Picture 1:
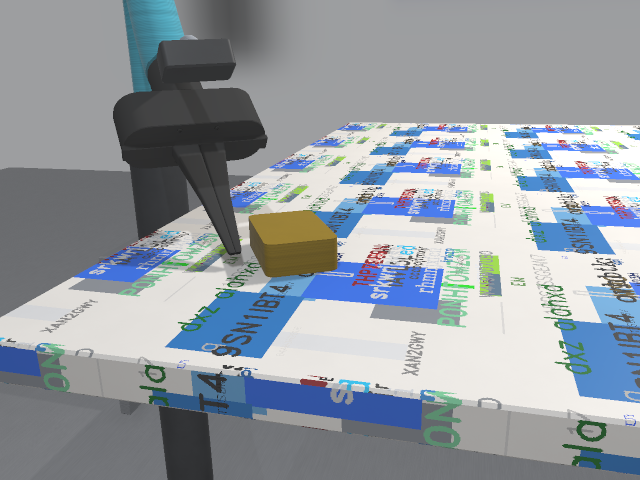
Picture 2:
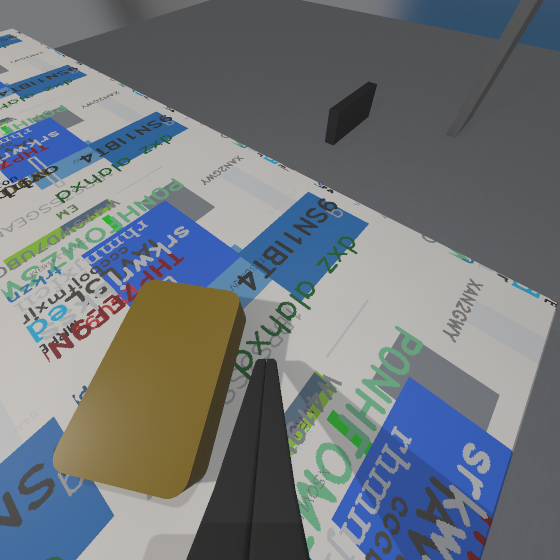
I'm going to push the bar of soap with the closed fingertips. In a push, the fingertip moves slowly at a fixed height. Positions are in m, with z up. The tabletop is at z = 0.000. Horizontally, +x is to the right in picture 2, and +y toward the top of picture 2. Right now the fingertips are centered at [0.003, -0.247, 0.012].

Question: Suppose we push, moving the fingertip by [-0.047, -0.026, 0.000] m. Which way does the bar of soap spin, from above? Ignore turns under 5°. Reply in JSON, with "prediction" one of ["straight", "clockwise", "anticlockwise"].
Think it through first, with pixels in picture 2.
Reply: The push goes from [266, 361] to [169, 416].
In picture 2, it goes mostly left.
The center of mass is at [171, 371].
The push's line passes below the center of mass.
Pushing left, below the center of mass, turns it clockwise.
Answer: {"prediction": "clockwise"}
